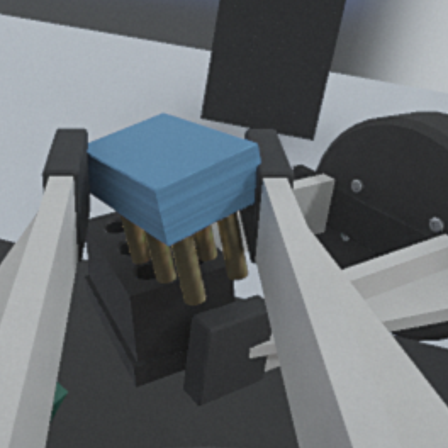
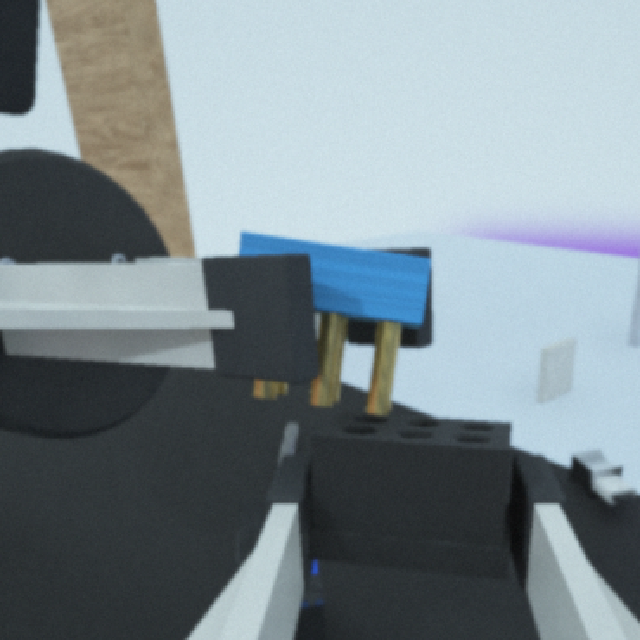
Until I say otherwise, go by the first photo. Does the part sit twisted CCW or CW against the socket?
It sits twisted 9° CCW.

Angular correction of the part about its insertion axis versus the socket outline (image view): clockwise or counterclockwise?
clockwise

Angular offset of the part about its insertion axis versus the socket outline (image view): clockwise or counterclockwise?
counterclockwise

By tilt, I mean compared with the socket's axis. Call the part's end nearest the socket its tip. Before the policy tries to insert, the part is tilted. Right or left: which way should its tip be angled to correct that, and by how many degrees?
Left, 8 degrees

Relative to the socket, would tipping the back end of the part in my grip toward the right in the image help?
Yes

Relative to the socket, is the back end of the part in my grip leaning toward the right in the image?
No

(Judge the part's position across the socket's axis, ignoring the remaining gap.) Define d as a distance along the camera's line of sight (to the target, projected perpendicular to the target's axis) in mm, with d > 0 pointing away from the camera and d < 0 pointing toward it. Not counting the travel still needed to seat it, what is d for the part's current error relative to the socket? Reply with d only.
-19.4

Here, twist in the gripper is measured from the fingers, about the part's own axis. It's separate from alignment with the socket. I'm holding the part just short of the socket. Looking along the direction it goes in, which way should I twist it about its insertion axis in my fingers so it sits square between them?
Clockwise

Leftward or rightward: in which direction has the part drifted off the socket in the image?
Rightward

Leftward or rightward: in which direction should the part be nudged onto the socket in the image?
Leftward

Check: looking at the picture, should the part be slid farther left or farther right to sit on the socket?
Farther left

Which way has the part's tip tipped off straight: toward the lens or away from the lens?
Toward the lens, by 3°.

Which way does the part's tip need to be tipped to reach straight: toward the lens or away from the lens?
Away from the lens, by 3°.

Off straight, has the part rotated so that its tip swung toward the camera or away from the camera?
Toward the camera
